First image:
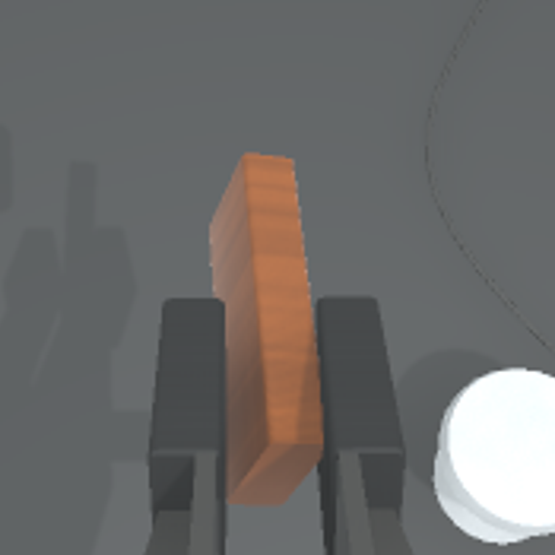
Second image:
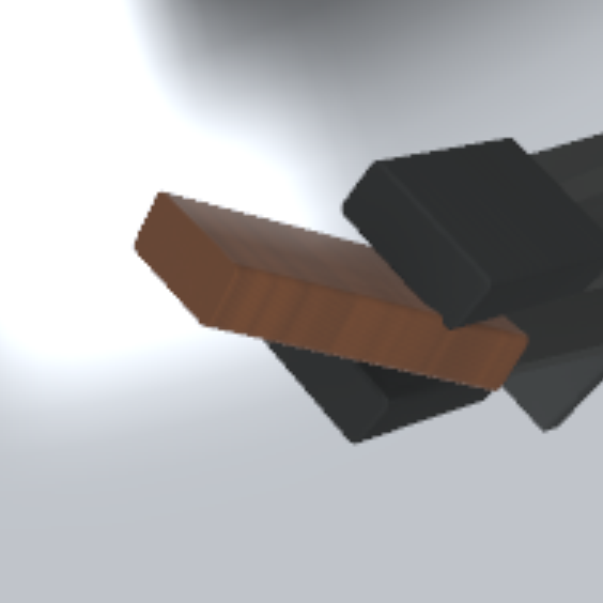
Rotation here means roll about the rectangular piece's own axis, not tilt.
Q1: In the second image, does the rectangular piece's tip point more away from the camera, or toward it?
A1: toward

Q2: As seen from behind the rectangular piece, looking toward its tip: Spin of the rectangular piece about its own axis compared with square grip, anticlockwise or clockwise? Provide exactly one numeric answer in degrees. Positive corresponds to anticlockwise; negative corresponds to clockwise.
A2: -16.9

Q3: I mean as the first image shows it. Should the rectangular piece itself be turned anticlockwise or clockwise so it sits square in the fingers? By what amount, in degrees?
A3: anticlockwise, 16.9°

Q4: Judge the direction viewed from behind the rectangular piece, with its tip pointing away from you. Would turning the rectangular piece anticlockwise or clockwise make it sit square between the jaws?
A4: anticlockwise

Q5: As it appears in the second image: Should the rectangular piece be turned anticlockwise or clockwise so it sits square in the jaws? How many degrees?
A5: clockwise, 16.9°
